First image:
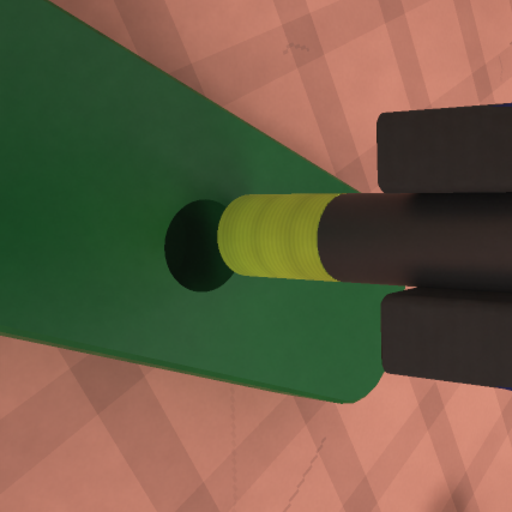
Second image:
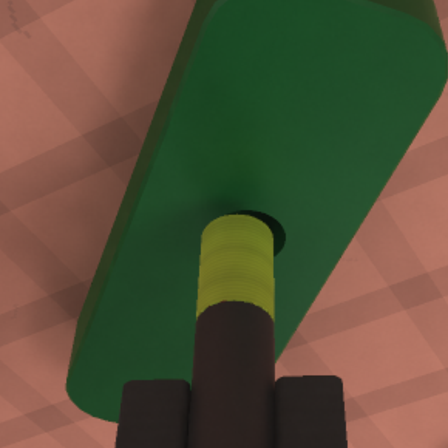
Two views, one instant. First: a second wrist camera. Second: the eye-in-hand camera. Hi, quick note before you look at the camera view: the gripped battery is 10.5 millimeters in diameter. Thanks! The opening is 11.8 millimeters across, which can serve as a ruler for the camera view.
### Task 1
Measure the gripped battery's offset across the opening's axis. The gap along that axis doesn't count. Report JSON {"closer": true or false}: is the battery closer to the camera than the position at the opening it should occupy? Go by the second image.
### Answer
{"closer": true}
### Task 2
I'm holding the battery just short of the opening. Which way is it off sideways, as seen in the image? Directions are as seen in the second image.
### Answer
Left.
